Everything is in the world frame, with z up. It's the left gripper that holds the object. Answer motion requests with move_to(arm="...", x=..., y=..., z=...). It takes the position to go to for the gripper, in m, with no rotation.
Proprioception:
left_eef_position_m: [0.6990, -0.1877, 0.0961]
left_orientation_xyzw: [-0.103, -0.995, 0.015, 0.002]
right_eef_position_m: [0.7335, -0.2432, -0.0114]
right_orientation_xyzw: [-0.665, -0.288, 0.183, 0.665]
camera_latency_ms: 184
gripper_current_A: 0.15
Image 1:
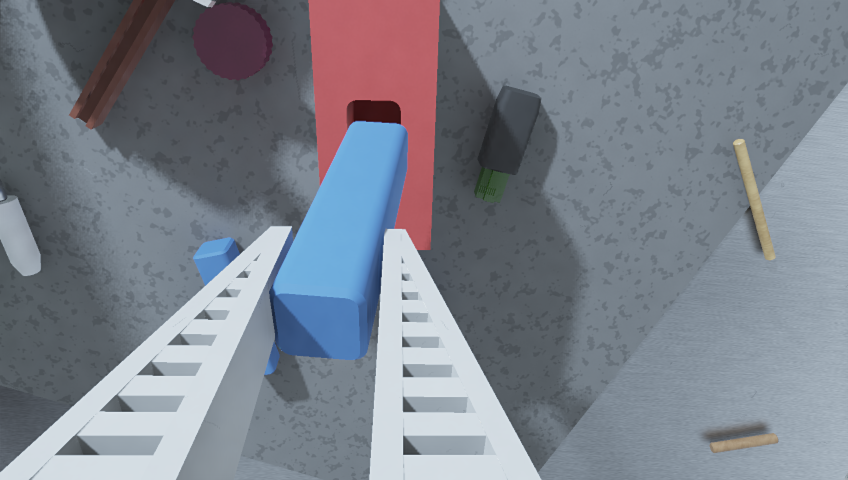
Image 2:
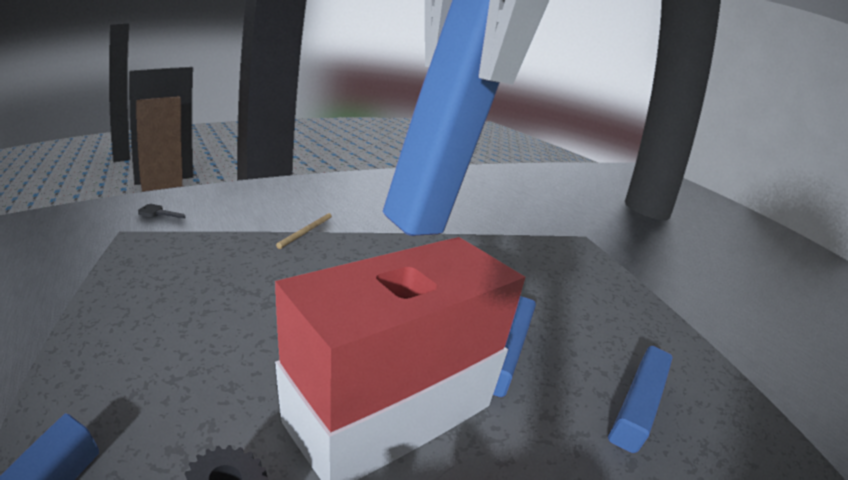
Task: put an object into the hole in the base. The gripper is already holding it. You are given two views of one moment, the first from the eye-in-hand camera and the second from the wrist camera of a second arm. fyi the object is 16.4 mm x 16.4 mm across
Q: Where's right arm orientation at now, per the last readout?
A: [-0.665, -0.288, 0.183, 0.665]
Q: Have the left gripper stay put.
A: move_to(arm="left", x=0.6990, y=-0.1877, z=0.0961)
